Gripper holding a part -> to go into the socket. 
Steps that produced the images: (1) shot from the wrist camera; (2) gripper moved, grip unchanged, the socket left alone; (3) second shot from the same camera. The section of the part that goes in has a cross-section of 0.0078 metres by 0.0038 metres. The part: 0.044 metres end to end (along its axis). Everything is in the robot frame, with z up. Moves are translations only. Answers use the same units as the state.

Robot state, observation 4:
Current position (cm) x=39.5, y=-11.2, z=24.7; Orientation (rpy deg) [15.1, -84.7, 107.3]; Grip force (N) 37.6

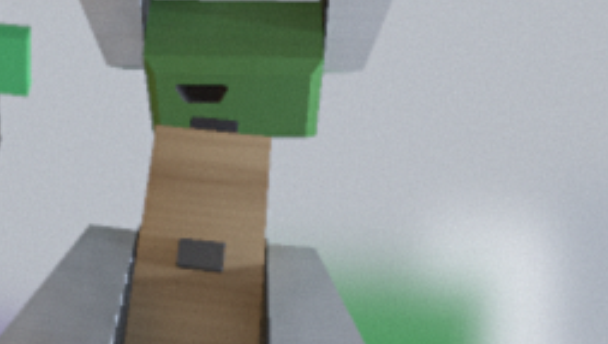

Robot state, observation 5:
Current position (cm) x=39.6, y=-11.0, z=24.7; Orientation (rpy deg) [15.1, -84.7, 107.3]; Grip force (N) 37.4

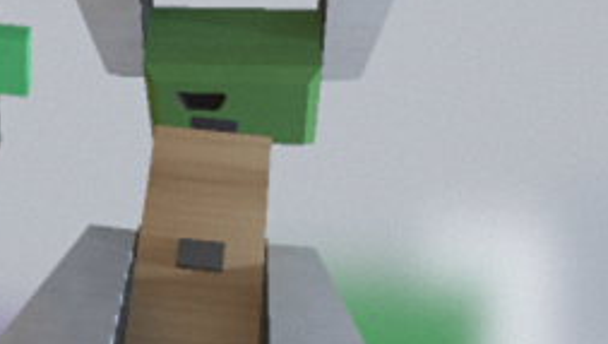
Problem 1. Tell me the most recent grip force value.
37.4 N
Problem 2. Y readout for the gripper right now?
-11.0
